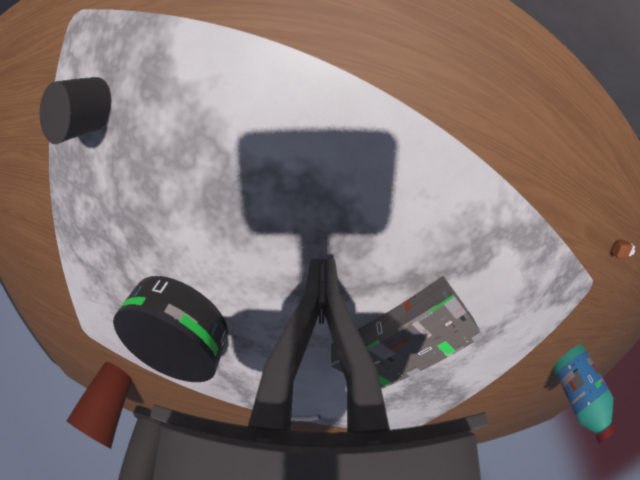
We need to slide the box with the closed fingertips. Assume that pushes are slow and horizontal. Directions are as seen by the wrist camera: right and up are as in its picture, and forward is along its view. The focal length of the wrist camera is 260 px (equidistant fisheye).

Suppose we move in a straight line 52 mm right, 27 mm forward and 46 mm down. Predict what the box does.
It slides along with almost no turn.

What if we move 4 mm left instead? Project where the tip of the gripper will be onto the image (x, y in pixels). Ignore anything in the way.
[315, 271]

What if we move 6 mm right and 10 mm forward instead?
[332, 269]
